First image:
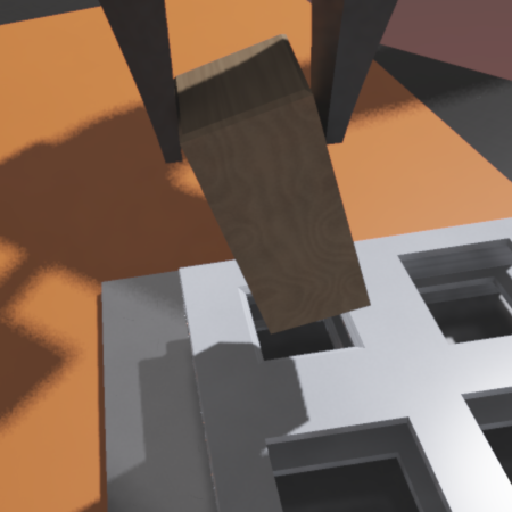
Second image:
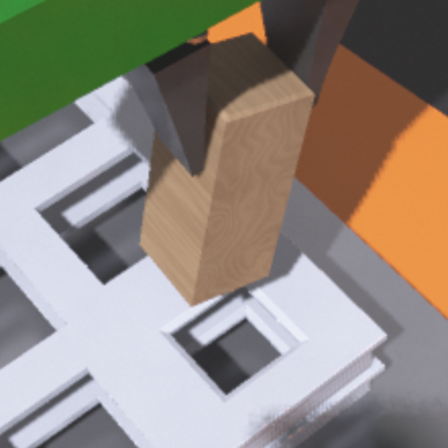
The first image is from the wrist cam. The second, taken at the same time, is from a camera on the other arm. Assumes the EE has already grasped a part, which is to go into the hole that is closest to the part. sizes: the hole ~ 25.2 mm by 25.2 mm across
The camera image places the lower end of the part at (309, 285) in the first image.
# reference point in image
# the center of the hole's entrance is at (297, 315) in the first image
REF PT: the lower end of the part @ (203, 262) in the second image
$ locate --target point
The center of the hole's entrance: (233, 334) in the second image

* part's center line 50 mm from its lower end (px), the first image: (250, 126)
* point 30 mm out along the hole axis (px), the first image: (301, 238)
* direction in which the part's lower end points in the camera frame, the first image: [0.38, 0.67, 0.64]
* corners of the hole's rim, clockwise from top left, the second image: (168, 330), (241, 279), (299, 339), (225, 393)
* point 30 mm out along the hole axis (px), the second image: (224, 273)
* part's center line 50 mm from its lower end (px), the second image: (233, 109)
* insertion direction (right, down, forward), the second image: [0.04, 0.50, 0.87]
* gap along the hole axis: 23.2 mm
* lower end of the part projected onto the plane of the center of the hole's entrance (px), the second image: (211, 310)
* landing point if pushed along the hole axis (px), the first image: (305, 343)
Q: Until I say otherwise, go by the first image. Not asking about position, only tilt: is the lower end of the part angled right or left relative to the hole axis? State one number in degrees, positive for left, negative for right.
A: -16
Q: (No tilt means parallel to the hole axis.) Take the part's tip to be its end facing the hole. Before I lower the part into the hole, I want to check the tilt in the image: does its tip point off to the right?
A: Yes
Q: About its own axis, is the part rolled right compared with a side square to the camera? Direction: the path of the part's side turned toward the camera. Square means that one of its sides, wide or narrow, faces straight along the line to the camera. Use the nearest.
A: no
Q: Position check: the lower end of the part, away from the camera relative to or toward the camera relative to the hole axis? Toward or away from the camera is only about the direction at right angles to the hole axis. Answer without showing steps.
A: toward
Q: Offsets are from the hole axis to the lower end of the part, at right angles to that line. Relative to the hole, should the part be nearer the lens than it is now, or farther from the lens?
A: Farther
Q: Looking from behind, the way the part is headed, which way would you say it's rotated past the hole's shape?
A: Clockwise.
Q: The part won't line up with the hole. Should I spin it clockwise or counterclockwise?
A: Spin it 4° counterclockwise.
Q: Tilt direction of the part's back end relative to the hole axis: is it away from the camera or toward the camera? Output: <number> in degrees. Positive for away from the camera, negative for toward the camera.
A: -5
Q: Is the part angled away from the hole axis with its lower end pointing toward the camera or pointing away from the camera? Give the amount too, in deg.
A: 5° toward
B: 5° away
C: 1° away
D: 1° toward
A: B
